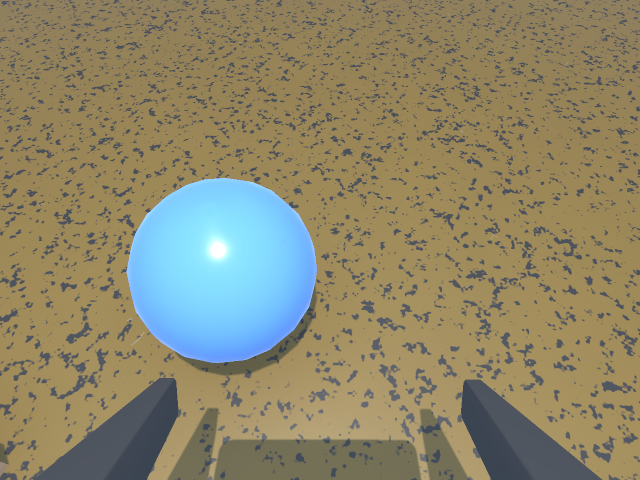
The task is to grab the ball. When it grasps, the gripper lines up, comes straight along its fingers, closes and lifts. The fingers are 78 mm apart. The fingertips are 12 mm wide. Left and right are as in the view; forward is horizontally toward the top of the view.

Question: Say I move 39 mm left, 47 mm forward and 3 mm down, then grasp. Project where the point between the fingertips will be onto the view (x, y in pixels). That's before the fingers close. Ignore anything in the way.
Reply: [205, 262]

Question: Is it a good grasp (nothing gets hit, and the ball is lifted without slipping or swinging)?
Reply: No
